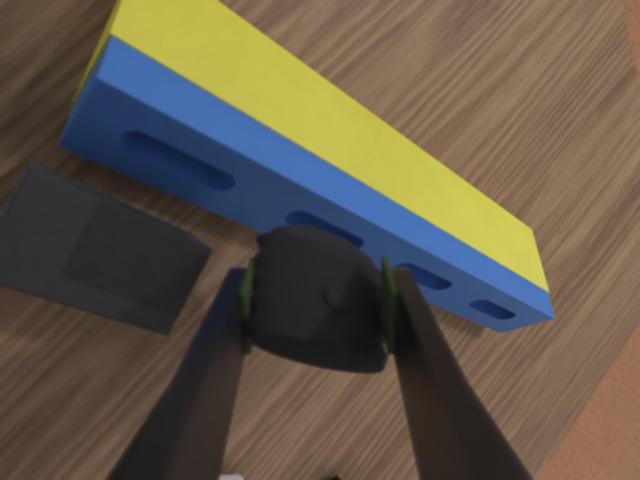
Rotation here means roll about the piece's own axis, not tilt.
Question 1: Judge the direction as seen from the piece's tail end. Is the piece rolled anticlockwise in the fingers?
No
